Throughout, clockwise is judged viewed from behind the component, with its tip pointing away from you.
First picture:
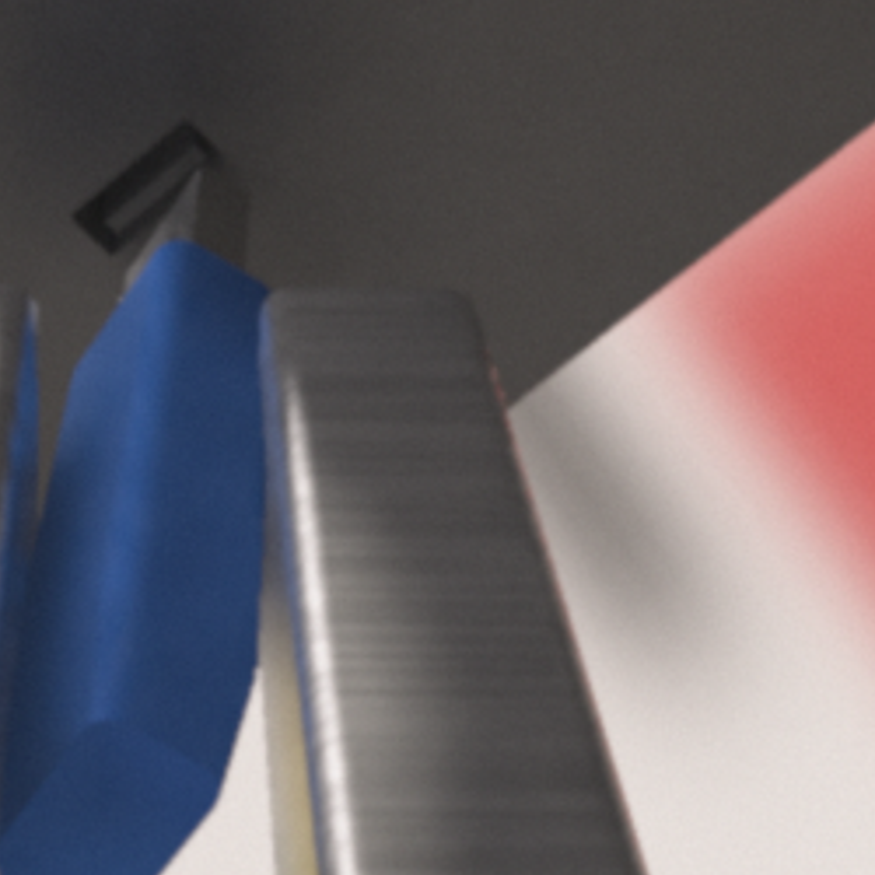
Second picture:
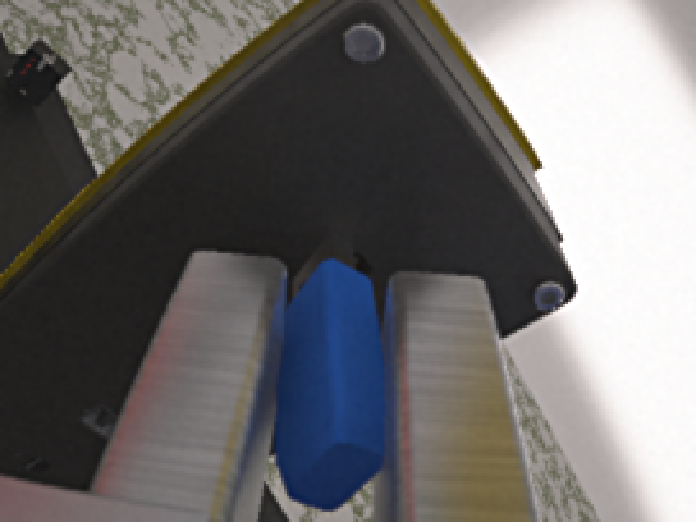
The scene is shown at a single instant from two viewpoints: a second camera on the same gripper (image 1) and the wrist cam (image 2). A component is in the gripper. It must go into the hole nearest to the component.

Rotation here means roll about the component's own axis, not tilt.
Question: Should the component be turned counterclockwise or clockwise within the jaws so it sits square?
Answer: Counterclockwise
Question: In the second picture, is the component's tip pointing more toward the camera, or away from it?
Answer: Away
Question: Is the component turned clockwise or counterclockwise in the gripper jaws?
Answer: Clockwise
